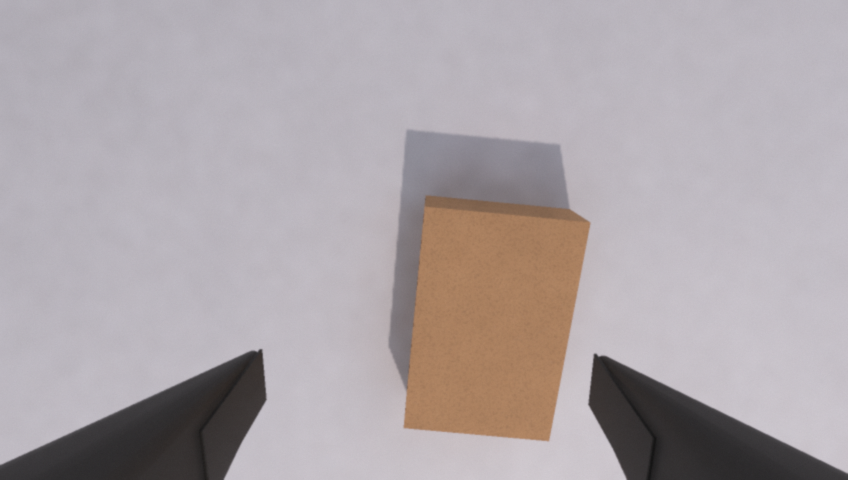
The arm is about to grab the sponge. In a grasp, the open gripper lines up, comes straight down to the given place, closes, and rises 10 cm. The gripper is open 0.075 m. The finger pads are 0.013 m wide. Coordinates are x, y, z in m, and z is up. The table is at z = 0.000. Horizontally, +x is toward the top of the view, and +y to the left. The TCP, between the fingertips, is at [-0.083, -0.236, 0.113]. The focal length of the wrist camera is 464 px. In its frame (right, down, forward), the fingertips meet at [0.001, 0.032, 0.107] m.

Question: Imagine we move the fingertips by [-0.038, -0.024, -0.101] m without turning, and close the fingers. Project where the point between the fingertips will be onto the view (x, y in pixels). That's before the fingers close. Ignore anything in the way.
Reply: [480, 332]

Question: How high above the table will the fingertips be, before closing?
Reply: 0.013 m

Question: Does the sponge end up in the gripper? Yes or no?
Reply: Yes

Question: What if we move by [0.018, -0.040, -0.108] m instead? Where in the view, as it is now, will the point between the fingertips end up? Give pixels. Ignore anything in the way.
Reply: [517, 211]

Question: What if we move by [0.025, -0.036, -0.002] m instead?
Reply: [592, 270]

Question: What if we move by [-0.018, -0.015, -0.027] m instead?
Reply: [479, 384]

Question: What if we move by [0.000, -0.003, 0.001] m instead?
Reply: [441, 380]

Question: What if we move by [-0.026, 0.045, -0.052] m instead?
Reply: [299, 362]

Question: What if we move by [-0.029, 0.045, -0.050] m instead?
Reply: [300, 372]
